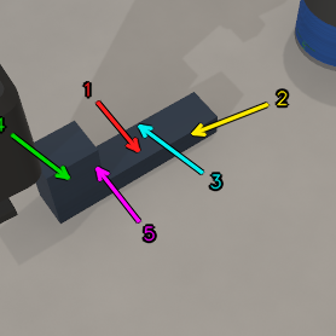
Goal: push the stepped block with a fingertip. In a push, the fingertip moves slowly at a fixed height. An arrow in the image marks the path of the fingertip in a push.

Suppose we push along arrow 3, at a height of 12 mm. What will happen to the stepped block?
It slides, and turns counterclockwise by about 30° (seen from above).
